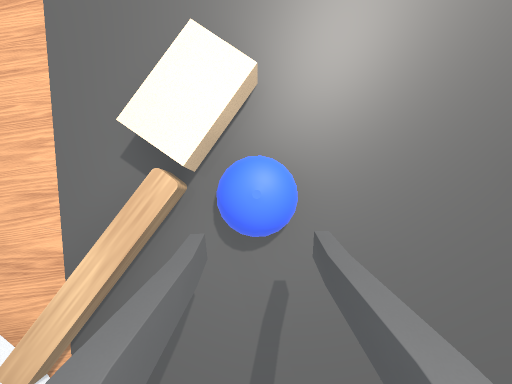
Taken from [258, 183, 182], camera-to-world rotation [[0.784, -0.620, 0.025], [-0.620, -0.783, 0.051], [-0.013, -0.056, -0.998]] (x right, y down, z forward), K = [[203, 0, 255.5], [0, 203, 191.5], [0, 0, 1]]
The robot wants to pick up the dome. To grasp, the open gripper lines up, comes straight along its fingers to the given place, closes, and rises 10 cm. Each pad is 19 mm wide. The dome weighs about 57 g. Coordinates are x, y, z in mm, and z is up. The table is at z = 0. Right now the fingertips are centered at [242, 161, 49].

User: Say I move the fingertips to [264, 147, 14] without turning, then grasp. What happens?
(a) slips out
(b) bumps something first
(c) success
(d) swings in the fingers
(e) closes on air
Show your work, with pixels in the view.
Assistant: Open fingertips: [249, 234] and [334, 232]
Their height above the table: 14 mm
Way in: a finger hits the dome at [248, 227].
Answer: b

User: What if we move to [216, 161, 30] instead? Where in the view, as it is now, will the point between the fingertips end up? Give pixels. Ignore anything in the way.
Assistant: [232, 261]

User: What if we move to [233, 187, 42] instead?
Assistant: [226, 220]
